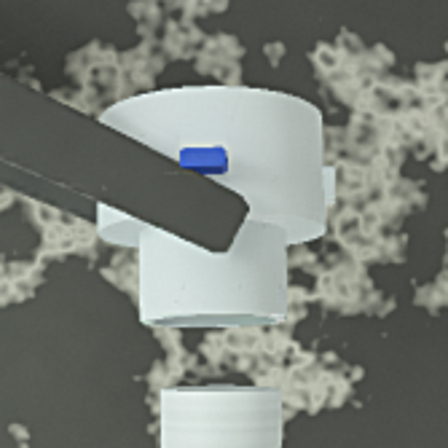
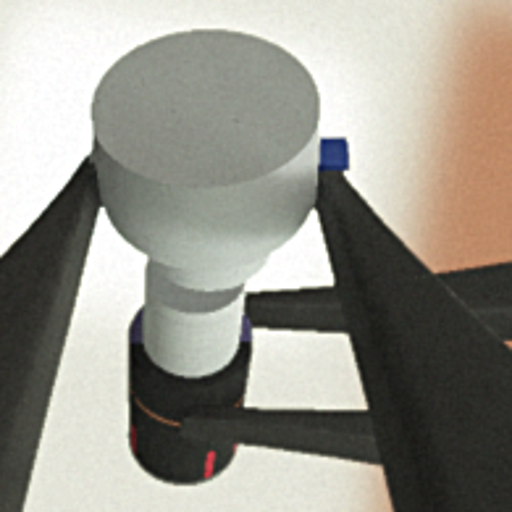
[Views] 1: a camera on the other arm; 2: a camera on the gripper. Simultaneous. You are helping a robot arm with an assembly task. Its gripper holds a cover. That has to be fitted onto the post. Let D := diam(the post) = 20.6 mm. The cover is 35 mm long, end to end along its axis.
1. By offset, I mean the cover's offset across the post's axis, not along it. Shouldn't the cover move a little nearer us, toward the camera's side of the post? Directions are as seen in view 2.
No
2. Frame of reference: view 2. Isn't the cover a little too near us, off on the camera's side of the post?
Yes
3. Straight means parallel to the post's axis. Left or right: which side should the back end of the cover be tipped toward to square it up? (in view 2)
Right
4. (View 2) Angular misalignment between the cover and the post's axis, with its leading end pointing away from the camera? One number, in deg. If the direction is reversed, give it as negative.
1
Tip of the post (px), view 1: [221, 388]
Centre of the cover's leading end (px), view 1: [214, 321]
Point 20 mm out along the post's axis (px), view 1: [221, 272]
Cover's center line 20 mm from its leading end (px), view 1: [212, 205]
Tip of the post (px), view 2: [195, 272]
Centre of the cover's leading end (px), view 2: [210, 239]
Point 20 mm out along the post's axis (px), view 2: [200, 203]
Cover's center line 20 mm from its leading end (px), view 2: [207, 166]
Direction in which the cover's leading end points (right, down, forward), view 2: [0.02, 0.67, 0.74]
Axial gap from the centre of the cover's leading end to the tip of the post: 12 mm
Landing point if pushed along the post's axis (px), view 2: [207, 277]
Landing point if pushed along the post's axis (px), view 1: [214, 389]
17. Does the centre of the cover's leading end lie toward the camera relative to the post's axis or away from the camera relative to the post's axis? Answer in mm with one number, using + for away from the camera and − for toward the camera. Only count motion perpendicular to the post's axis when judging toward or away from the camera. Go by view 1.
-2
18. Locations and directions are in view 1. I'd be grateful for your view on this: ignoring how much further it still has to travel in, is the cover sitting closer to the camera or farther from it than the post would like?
closer
